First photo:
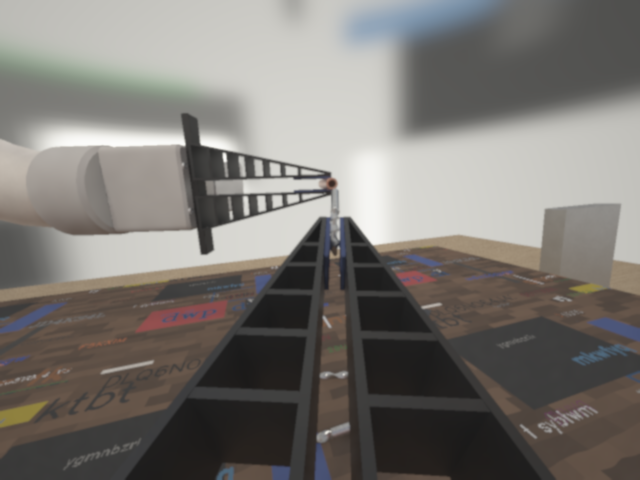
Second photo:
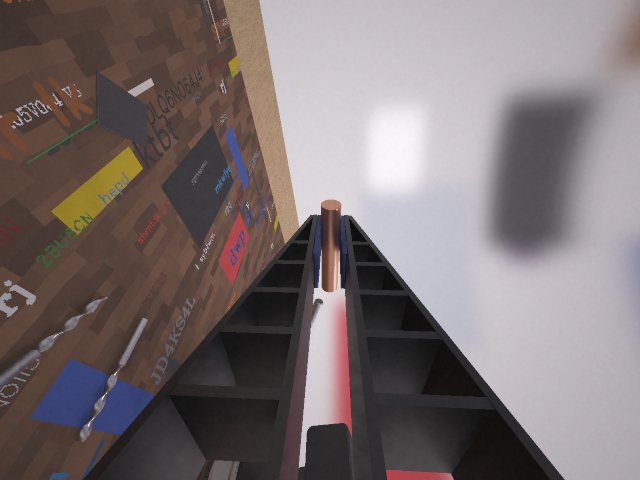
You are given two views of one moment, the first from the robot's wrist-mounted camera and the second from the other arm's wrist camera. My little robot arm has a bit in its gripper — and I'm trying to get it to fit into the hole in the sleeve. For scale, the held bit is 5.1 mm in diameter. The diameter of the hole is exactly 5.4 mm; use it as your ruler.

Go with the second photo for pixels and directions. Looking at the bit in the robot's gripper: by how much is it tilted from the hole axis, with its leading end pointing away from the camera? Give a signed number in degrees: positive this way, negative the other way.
10
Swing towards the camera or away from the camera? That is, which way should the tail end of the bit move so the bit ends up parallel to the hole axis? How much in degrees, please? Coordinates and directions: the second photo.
10 degrees away
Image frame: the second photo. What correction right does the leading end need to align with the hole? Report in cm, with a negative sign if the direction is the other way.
0.53
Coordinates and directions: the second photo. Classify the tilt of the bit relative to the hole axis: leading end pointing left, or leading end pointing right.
right
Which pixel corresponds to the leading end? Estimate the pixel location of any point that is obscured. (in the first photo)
(335, 192)
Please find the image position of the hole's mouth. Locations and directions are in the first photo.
(332, 183)
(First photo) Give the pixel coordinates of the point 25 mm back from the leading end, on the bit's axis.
(335, 207)
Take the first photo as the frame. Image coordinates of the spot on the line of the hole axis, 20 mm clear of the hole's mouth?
(337, 183)
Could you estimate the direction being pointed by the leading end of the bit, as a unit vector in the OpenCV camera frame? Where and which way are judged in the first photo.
[0.05, -0.51, 0.86]
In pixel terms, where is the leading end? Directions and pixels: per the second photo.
(319, 301)
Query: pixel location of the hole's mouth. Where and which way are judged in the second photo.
(329, 286)
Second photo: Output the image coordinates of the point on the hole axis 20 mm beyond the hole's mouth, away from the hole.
(329, 310)
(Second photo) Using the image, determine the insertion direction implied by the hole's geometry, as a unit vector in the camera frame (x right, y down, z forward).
[-0.01, -0.79, -0.62]
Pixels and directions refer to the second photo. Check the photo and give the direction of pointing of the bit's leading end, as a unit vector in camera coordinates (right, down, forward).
[0.31, -0.84, -0.45]
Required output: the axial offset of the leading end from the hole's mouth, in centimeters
1.19
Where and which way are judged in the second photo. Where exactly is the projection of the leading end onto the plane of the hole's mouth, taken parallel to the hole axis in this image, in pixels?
(319, 286)
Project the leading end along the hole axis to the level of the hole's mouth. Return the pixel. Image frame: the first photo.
(332, 191)
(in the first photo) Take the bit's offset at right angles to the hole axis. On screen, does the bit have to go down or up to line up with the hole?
Up
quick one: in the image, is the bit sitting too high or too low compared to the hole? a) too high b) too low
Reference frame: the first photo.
b
